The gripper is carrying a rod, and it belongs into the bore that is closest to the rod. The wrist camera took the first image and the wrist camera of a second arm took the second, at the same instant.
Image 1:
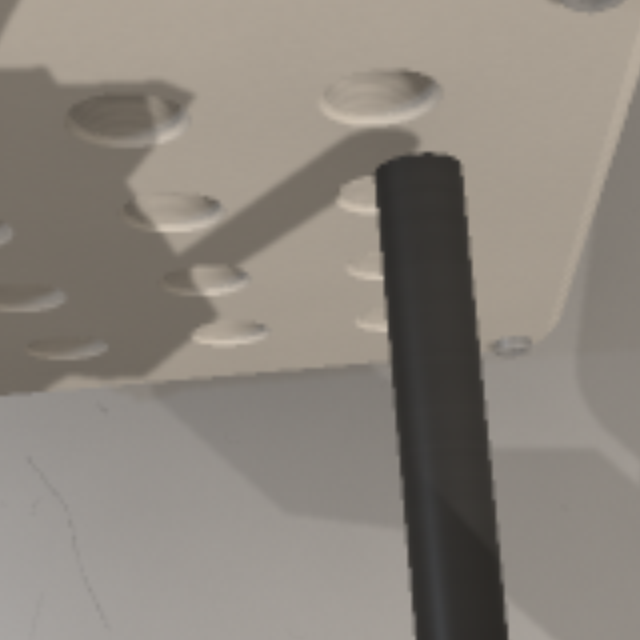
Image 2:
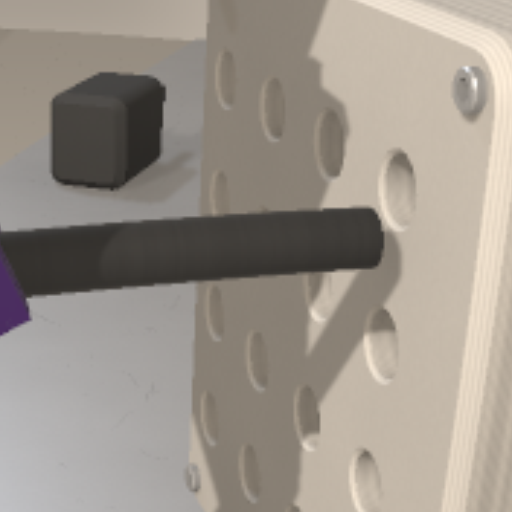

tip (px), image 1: [418, 171]
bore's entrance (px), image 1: [379, 99]
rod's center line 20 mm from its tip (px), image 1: [443, 443]
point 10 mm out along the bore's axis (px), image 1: [392, 236]
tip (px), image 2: [370, 237]
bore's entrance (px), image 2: [396, 190]
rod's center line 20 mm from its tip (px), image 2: [181, 250]
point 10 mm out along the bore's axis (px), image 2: [307, 194]
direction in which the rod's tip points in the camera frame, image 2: [0.95, -0.14, 0.30]
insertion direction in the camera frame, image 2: [0.95, -0.14, 0.30]
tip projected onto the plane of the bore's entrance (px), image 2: [403, 235]
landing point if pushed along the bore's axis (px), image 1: [413, 122]
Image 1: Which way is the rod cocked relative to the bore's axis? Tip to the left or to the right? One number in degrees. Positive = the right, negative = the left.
0
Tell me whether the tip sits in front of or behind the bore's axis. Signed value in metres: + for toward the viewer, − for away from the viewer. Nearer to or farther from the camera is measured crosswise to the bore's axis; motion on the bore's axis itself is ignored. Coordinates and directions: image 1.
-0.0043
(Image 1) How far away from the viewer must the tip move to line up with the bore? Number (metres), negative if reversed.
-0.0043
